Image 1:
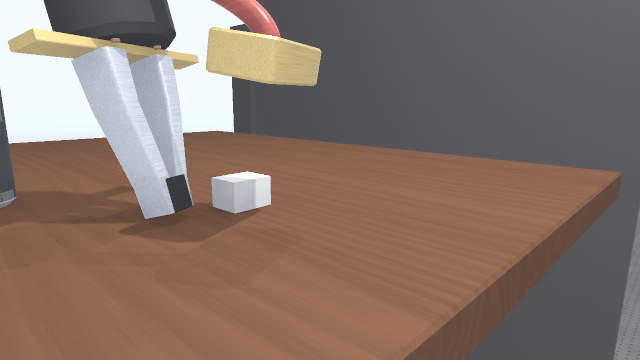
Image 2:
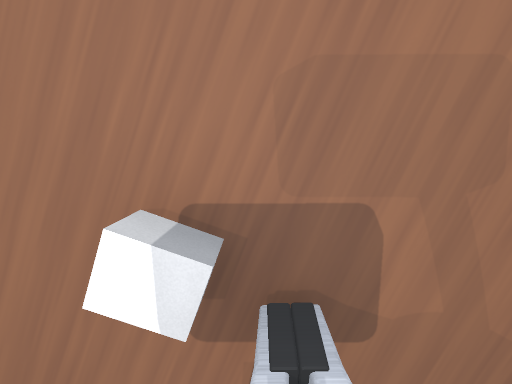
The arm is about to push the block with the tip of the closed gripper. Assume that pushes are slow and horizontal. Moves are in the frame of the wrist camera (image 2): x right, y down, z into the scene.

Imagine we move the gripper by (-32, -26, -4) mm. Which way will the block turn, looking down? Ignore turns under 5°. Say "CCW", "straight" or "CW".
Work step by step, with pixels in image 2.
The push goes from (289, 326) to (205, 264).
In image 2, it goes mostly left.
The center of mass is at (161, 269). Projected to the push's height, it's at (168, 260).
The push's line passes above the center of mass.
Pushing left, above the center of mass, turns it counterclockwise.
Answer: CCW
